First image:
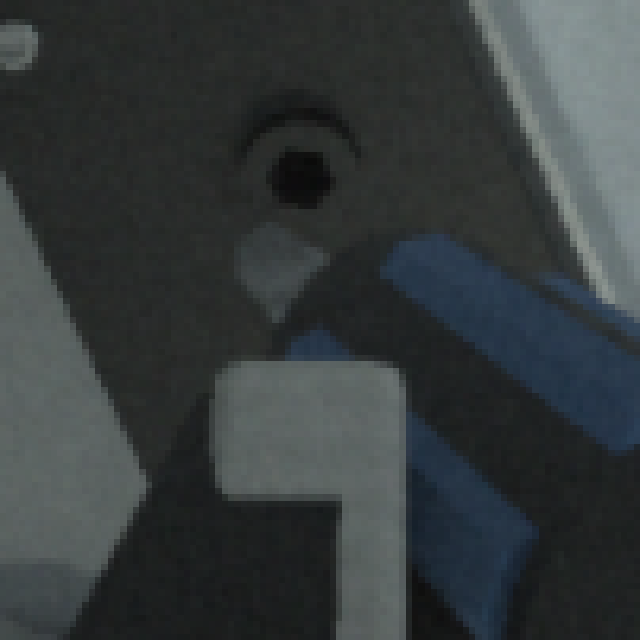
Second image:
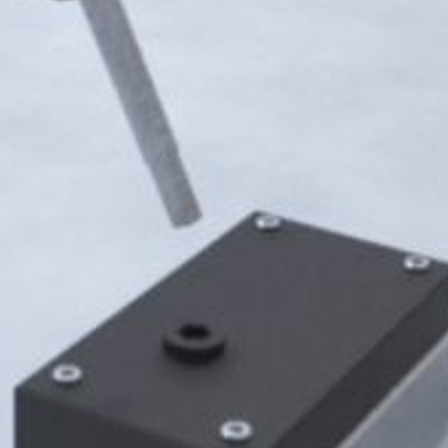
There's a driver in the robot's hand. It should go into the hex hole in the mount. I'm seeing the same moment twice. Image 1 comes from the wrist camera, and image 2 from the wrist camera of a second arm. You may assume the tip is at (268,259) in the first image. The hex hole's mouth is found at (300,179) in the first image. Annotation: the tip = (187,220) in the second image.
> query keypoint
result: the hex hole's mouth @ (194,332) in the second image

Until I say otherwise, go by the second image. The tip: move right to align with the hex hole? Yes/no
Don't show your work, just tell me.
Yes
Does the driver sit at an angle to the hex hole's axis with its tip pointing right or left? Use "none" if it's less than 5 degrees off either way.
Right
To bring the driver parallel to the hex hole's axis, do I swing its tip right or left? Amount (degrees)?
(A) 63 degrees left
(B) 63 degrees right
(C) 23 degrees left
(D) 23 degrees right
C
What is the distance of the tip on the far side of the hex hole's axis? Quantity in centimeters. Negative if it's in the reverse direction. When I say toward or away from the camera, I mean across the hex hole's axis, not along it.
-0.34
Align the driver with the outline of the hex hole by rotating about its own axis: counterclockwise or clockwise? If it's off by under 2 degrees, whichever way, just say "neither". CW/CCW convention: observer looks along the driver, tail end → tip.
Counterclockwise
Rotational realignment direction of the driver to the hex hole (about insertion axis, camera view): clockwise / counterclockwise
counterclockwise
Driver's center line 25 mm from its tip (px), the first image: (353,336)
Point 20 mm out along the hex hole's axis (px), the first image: (289,312)
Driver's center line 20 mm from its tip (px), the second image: (135,90)
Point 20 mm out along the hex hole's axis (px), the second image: (201,206)
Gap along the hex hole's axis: 1.93 cm
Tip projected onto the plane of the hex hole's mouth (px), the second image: (181,342)
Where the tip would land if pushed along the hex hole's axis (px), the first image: (281,136)
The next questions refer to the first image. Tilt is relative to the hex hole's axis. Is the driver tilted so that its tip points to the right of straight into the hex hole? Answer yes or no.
no
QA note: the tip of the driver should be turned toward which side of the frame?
Right
